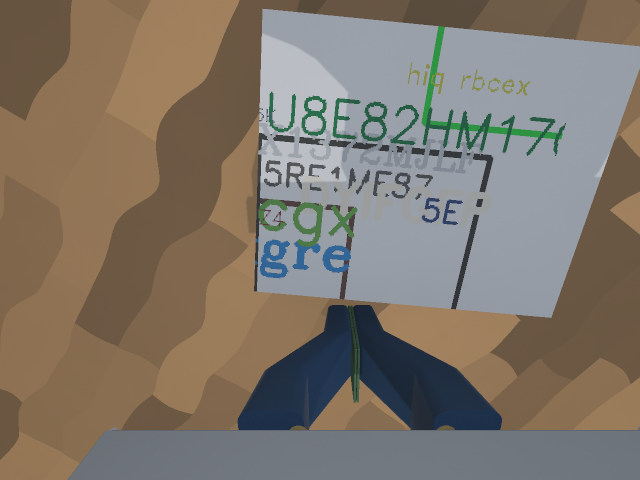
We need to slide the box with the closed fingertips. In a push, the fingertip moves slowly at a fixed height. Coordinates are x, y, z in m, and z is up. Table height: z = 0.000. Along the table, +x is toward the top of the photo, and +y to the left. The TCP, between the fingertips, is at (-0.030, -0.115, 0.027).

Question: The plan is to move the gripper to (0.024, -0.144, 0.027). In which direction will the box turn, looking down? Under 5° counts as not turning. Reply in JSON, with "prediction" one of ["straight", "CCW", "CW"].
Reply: {"prediction": "CCW"}

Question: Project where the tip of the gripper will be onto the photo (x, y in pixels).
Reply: (431, 205)

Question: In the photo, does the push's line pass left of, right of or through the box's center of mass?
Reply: Right of it

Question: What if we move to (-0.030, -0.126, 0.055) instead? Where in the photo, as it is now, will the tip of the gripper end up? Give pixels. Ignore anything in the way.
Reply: (387, 372)

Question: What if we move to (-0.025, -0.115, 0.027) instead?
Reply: (350, 317)
